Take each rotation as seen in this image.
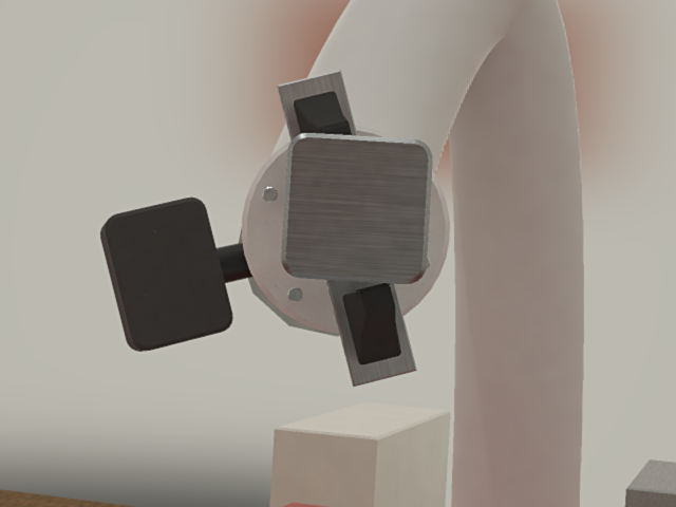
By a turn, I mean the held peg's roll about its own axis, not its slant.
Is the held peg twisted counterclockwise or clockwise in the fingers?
Clockwise
